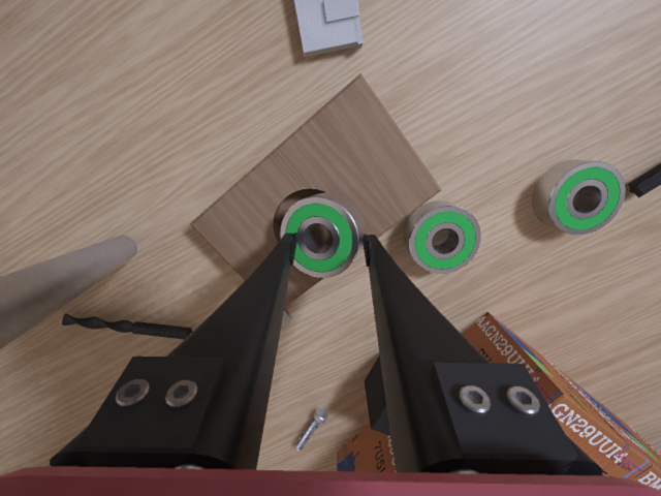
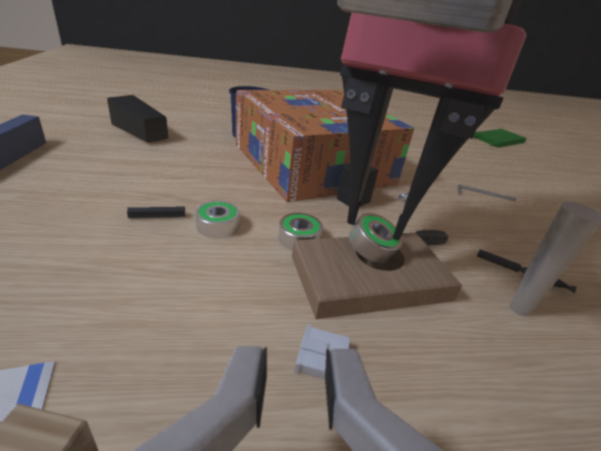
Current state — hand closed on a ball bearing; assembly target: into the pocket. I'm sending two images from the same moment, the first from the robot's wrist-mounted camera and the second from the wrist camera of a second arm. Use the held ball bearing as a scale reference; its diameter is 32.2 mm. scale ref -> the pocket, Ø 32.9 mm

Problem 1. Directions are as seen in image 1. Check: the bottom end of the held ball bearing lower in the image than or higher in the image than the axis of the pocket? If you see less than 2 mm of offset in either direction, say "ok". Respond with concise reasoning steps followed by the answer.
Leading end at (328, 231), pocket at (310, 226)
Gap along the axis ≈ 5.5 mm
Pushed straight in, it lands at (328, 227)
Its miss has a component of 1.5 px down in the image
Scale that way ≈ 2.22 px/mm
Offset = 1.5 / 2.22 = 0.7 mm
Answer: ok
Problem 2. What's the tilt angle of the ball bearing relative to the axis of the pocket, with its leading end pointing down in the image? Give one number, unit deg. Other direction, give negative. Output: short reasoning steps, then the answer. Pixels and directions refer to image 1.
Leading end at (328, 231)
10 mm back along its center line: (320, 236)
If it were straight, that would be at (328, 237)
The difference has a component of 0.8 px up in the image
At about 2.45 px/mm, that's 0.8 / 2.45 = 0.3 mm
Its rear end leans asin(0.3 / 10) = 2° that way, so its leading end points down in the image
Answer: +2
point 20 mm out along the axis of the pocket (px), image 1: (307, 239)
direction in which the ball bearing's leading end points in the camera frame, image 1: [0.30, -0.27, 0.91]
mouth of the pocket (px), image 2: (380, 254)
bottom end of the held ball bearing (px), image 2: (370, 243)
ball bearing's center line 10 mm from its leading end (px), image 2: (378, 233)
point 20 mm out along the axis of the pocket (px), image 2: (387, 229)
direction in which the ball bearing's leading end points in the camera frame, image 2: [-0.37, 0.68, 0.63]
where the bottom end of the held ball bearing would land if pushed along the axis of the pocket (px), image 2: (369, 250)
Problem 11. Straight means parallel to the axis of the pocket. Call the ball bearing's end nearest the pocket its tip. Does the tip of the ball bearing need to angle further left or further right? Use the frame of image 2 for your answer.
Further right
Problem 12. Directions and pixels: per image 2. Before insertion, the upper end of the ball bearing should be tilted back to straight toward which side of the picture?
Left
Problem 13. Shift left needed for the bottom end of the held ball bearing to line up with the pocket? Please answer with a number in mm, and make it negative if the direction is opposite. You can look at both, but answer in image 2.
-7.7
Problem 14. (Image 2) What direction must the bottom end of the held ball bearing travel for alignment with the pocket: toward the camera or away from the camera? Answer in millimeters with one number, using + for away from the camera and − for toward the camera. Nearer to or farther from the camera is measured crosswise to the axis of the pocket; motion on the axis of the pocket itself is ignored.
-1.3
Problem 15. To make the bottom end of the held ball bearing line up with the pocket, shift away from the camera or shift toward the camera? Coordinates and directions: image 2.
toward
